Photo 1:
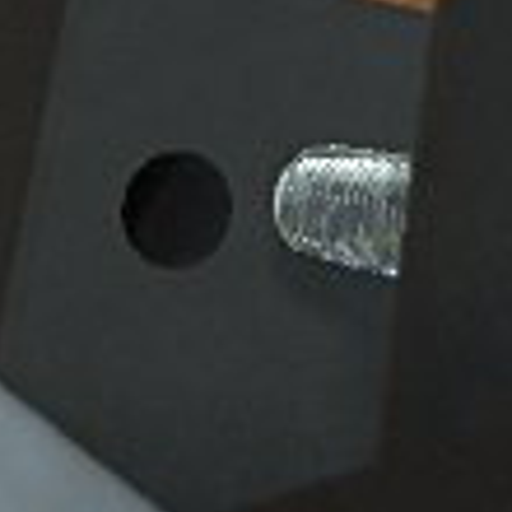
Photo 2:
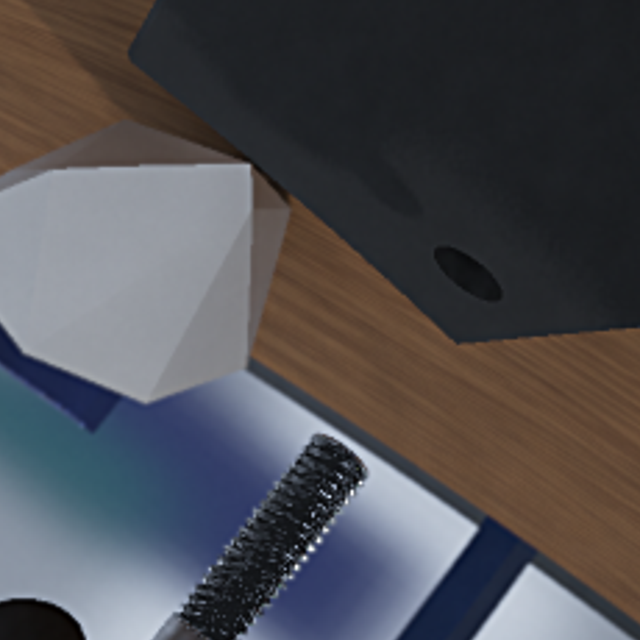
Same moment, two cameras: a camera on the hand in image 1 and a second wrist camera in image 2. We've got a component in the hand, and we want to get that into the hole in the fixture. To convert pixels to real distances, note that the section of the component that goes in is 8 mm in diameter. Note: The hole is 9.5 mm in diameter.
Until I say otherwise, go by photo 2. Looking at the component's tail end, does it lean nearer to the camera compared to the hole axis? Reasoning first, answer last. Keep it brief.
If it were straight, the component would be seen about 79° from end-on
It's seen about 73° from end-on
Its tail end leans 79 - 73 = 6° nearer to the camera, so its tip points further from the camera
Answer: yes
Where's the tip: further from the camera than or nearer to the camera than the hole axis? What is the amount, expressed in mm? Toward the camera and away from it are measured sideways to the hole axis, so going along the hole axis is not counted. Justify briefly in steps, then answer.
Photo 2: tip at [341, 455], hole at [467, 274]
Photo 1: tip at [321, 200], hole at [177, 209]
Let g be the gap along the axis, d the offset away from photo 2's camera, and s the offset to the right in photo 2
s ≈ 0.8 mm
In photo 2 it looks 24.0 mm out along the axis: 0.92 g + 0.38 d = 24.0
In photo 1 it looks -0.2 mm across the axis (down is positive): -0.99 d + 0.12 s = -0.2
Solving: g = 26.0 mm, d = 0.3 mm
Answer: further, 0.3 mm
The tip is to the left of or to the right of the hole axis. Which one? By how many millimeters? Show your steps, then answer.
Tip at [341, 455], hole at [467, 274]
Gap along the axis ≈ 25.8 mm
Pushed straight in, it lands at [472, 279]
Its miss has a component of 6.7 px to the right
Scale that way ≈ 8.84 px/mm
Offset = 6.7 / 8.84 = 0.8 mm
Answer: right, 0.8 mm
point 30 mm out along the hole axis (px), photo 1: [360, 202]
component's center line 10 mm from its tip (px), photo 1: [393, 213]
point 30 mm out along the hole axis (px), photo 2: [313, 480]
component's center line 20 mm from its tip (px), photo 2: [230, 598]
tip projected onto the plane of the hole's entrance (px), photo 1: [168, 207]
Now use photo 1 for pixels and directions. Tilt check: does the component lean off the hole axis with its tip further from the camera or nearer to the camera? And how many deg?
nearer, 1°
